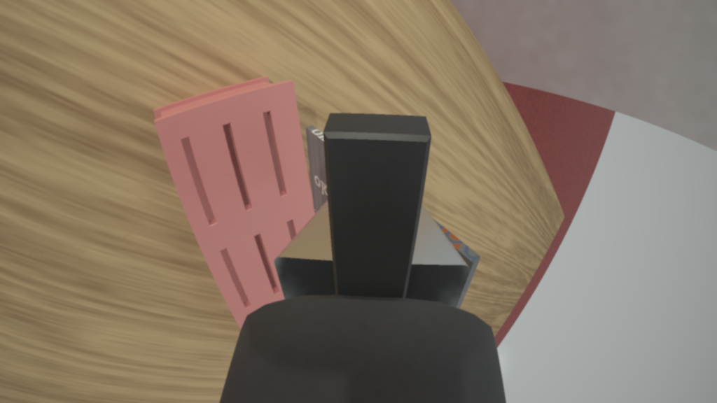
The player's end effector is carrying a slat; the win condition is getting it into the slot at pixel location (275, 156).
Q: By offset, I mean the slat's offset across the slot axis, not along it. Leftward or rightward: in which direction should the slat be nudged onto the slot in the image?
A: Leftward

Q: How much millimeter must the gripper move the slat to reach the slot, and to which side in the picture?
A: 7.7 mm to the left

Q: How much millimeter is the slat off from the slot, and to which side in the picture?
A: 7.7 mm to the right

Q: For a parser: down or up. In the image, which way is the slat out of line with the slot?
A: down

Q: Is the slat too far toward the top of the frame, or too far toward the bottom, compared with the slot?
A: Too far toward the bottom

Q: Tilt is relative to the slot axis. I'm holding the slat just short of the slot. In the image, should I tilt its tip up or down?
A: Down

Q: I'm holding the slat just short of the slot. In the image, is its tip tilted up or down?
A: Up
